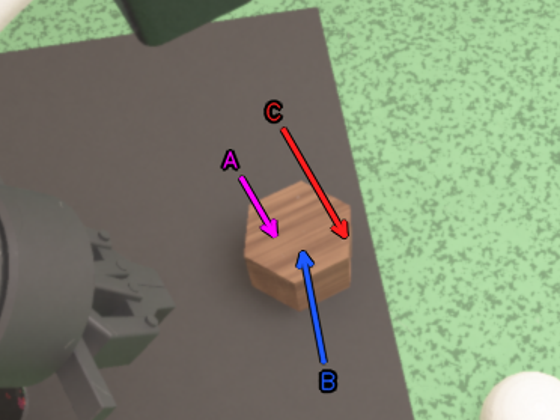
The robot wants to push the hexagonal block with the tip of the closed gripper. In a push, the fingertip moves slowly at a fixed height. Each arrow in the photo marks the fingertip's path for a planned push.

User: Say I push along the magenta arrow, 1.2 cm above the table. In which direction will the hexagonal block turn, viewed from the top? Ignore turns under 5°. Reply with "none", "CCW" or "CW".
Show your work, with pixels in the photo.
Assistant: The push goes from [241, 178] to [274, 234].
In the photo, it goes mostly down.
The center of mass is at [300, 246]. Projected to the push's height, it's at [301, 250].
The push's line passes left of the center of mass.
Pushing down, left of the center of mass, turns it counterclockwise.
Answer: CCW
